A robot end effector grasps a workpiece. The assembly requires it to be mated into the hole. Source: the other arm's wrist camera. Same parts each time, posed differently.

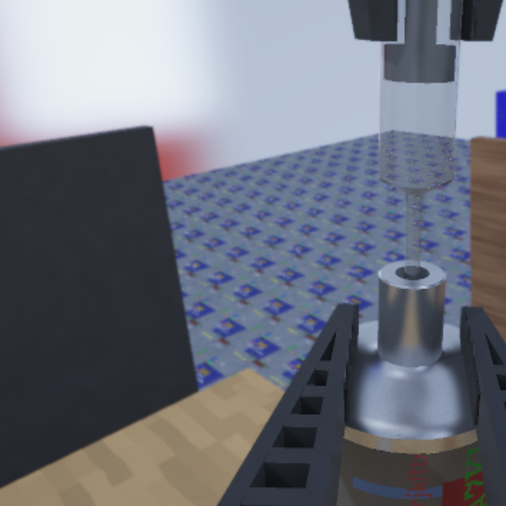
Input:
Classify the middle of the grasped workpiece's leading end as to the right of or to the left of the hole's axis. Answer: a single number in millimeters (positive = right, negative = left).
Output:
0

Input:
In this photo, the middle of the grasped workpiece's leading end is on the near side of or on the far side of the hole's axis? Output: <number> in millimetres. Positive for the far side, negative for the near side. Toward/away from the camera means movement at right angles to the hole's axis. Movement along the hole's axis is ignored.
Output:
0
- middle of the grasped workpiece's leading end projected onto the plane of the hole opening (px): (412, 272)

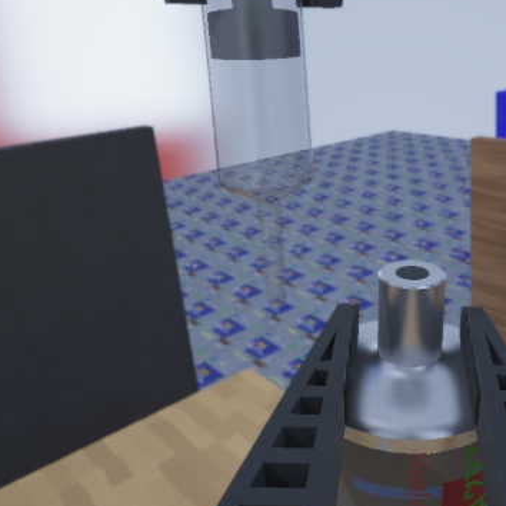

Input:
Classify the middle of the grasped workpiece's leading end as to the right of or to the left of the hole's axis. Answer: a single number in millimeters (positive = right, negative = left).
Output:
-24

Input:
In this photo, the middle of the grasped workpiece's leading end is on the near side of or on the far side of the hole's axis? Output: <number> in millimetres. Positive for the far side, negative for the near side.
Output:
-23
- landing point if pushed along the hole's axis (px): (278, 332)

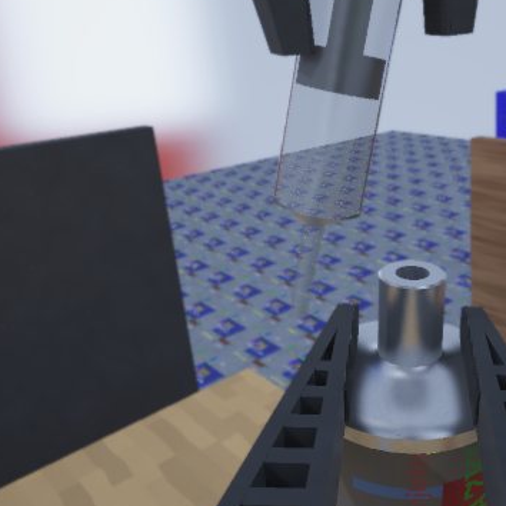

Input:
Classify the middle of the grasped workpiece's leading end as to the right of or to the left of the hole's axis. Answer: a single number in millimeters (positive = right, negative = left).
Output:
-21

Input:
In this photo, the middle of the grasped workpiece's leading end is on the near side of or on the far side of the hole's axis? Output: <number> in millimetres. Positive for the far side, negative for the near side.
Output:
-20
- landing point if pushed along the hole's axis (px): (297, 320)

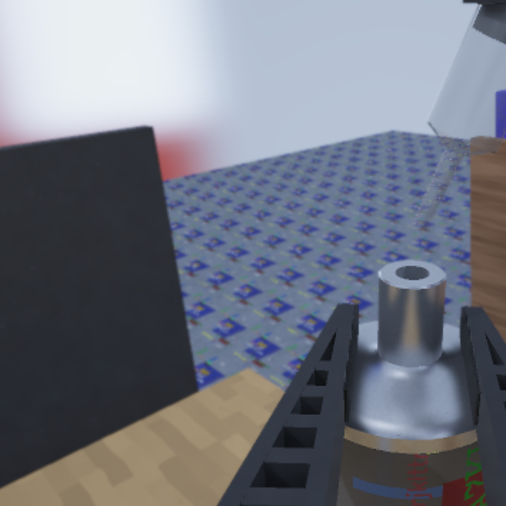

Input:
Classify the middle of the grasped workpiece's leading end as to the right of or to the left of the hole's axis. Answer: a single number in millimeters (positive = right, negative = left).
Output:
1

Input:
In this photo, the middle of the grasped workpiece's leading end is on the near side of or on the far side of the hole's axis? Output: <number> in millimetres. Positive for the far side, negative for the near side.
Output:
-2
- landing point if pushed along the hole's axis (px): (416, 276)

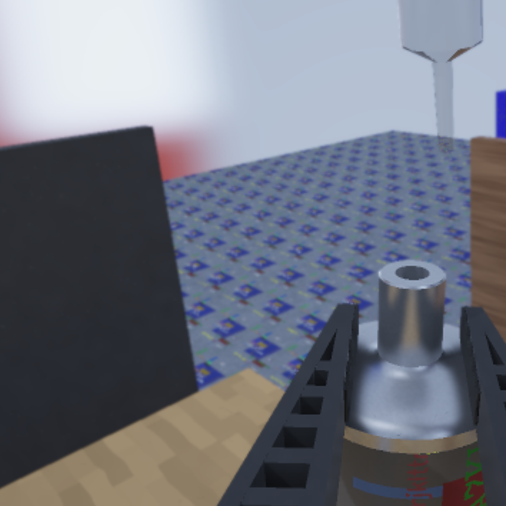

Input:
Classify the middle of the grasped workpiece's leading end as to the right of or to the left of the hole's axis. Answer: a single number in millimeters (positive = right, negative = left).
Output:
6

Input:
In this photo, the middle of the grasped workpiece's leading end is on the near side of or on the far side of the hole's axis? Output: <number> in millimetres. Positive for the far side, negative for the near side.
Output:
0
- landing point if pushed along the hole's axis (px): (440, 274)

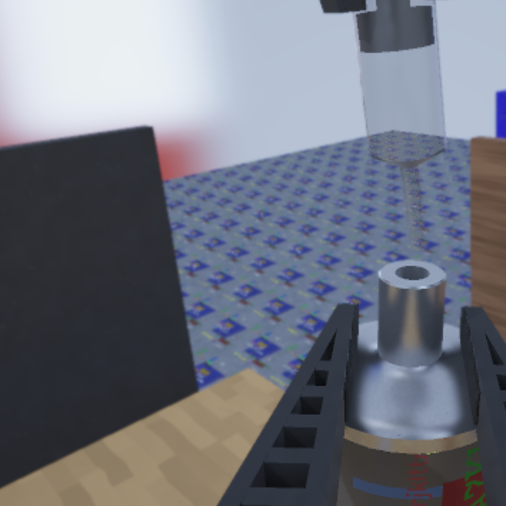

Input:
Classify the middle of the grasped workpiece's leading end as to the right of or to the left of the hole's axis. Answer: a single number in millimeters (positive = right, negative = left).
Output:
1

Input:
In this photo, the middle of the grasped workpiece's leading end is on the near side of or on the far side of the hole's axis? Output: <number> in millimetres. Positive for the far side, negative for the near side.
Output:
-2
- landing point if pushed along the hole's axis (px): (416, 276)
